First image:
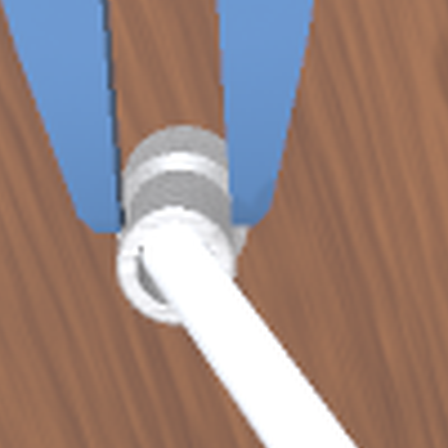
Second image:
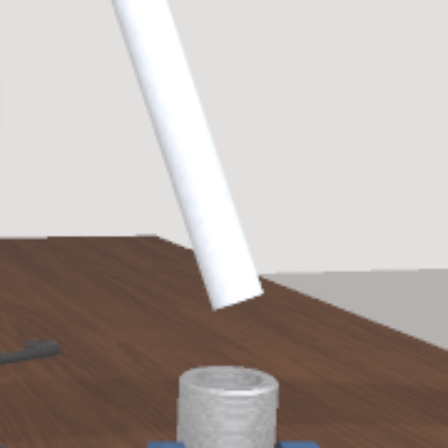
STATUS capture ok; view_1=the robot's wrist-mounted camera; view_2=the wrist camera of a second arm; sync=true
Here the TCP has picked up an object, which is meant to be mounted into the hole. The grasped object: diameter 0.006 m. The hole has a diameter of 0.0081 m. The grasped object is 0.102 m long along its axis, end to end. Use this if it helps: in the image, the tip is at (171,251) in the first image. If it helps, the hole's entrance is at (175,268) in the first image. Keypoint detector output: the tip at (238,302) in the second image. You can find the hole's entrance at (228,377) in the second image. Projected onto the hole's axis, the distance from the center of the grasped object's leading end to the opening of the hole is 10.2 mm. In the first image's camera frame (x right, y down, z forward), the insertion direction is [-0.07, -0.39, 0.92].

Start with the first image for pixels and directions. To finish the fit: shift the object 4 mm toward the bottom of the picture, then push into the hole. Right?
No. Swing the object's rear end 19° to the left and 14° toward the top of the picture, pivoting on its tip. Then make that move, and guide it straight in.
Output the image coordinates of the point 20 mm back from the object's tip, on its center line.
(243,352)
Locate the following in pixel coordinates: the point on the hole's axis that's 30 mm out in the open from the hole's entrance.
(166,350)
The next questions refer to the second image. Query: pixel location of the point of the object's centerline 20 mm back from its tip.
(183,137)
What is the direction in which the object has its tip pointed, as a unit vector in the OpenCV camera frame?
[0.32, 0.95, 0.01]
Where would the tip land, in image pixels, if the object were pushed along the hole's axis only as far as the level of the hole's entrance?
(233,387)
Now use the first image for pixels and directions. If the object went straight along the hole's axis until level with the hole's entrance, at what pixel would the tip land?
(174,228)
